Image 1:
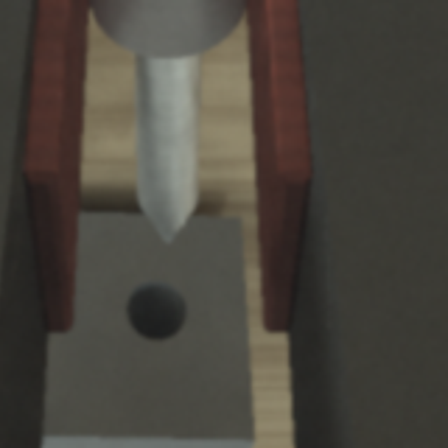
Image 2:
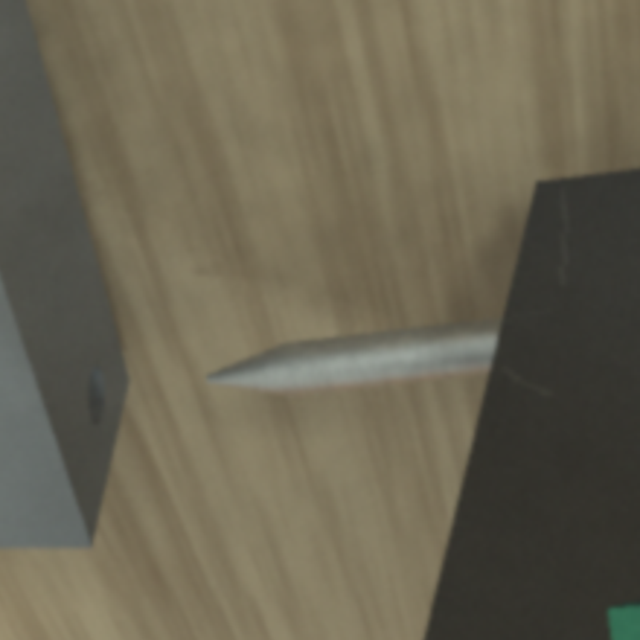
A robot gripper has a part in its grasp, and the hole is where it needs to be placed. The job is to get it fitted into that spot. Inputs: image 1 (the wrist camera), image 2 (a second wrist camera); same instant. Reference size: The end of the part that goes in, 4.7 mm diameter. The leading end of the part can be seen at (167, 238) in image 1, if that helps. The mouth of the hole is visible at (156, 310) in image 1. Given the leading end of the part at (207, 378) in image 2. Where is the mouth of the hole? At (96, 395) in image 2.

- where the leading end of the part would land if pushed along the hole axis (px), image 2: (100, 380)
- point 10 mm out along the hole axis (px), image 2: (209, 393)
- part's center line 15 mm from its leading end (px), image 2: (375, 359)
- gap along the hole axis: 9.5 mm

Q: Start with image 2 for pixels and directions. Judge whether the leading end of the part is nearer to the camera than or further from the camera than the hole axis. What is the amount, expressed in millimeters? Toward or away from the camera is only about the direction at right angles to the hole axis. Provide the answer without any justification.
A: 1.1 mm further

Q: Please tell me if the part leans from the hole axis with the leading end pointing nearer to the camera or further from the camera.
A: further

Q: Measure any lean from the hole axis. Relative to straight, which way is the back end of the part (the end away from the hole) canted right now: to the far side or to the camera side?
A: Camera side

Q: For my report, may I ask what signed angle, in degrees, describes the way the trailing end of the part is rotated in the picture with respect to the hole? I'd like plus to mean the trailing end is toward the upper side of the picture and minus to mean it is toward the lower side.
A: +5°

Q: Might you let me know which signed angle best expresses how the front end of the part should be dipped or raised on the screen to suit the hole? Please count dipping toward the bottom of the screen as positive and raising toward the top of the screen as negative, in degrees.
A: -5°
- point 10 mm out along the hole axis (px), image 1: (169, 255)
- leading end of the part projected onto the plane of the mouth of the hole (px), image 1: (155, 291)

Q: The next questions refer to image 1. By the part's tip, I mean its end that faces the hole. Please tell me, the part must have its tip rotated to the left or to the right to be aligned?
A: To the left.

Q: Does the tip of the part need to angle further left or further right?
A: Further left

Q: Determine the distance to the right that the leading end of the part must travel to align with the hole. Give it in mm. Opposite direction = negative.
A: 0.4
